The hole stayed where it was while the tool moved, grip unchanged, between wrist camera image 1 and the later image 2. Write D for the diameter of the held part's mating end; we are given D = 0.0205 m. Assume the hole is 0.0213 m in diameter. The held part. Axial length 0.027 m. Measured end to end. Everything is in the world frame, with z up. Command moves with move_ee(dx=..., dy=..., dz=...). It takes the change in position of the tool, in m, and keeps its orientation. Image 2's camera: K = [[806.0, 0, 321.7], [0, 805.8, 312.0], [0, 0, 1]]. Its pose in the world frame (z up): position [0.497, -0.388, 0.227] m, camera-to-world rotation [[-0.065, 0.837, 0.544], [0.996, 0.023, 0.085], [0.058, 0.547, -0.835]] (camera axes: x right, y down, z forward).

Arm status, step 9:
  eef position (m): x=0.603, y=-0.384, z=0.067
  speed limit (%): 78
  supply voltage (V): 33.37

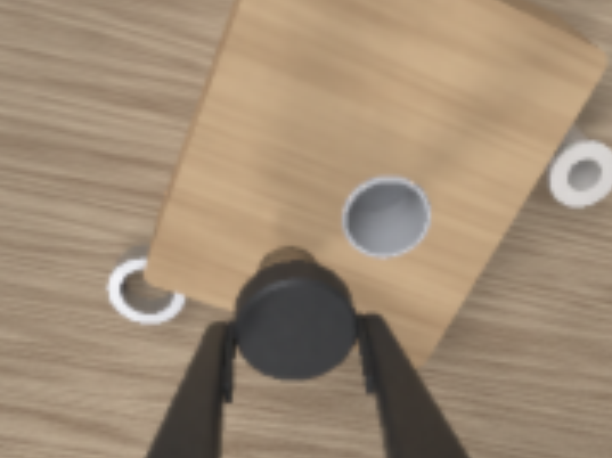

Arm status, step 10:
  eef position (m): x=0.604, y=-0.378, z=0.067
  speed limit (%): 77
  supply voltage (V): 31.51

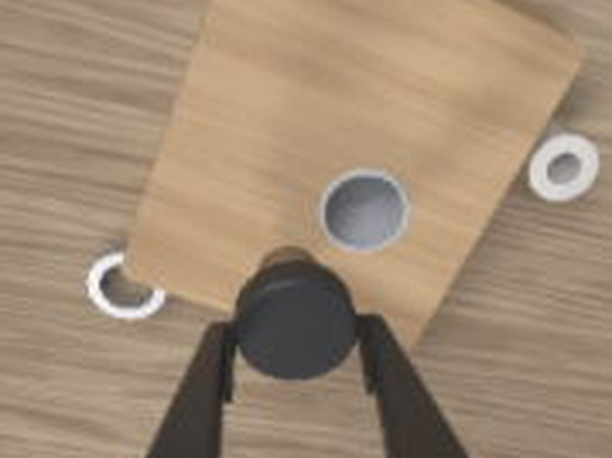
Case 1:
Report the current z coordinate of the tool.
0.067 m
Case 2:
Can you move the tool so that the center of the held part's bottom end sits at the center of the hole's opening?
move_ee(dx=-0.013, dy=0.020, dz=-0.010)
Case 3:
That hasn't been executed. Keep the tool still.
move_ee(dx=0.000, dy=0.000, dz=0.000)
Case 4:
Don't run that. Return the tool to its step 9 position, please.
move_ee(dx=-0.001, dy=-0.006, dz=0.000)
